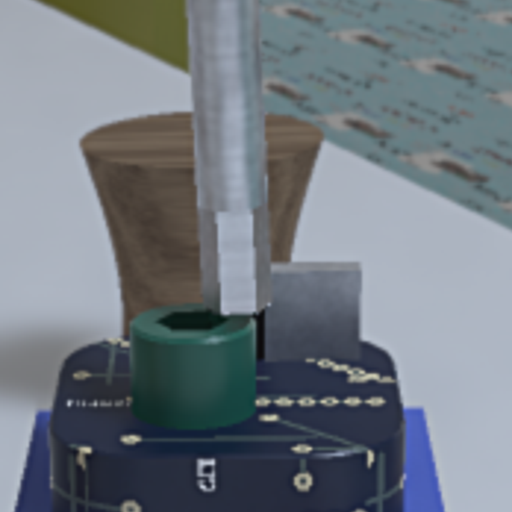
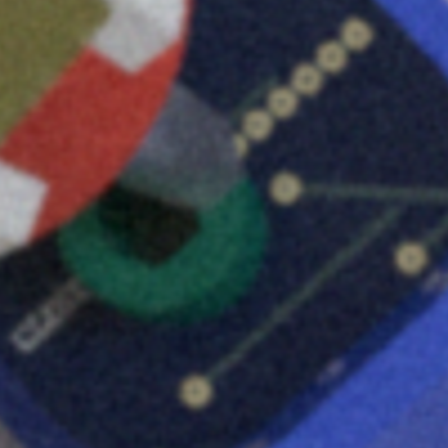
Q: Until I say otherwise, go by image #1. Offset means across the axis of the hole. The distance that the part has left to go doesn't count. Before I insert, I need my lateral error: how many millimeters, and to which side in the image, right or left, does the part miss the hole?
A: 4.1 mm, right

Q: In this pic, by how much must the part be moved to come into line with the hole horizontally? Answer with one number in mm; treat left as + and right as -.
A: +4.1 mm

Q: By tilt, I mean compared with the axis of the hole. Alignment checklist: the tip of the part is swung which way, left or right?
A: right
